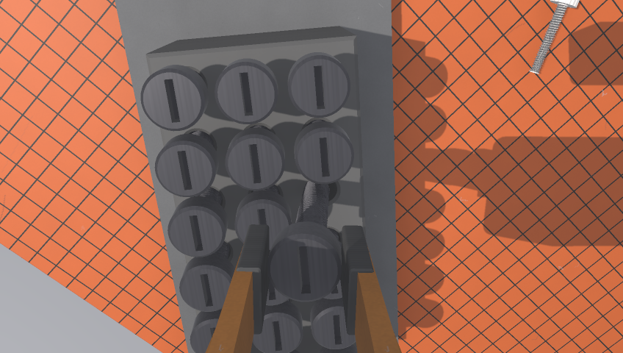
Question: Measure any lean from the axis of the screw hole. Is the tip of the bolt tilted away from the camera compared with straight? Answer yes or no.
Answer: yes
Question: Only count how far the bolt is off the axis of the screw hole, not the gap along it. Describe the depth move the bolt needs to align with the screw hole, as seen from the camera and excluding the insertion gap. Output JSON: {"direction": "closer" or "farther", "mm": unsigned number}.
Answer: {"direction": "farther", "mm": 1.4}
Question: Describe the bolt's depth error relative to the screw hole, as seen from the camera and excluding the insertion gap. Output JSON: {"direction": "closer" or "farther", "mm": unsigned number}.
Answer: {"direction": "closer", "mm": 1.4}
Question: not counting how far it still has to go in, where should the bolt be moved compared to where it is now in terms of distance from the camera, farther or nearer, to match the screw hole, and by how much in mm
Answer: farther, 1.4 mm
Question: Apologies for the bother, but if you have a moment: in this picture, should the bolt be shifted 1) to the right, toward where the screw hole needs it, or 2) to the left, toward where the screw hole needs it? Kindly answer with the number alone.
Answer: 1
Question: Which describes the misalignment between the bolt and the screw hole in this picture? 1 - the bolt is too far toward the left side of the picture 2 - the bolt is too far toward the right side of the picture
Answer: 1
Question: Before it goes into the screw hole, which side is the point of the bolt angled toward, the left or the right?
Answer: It's angled toward the right.
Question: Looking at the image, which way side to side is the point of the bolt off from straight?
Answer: Right
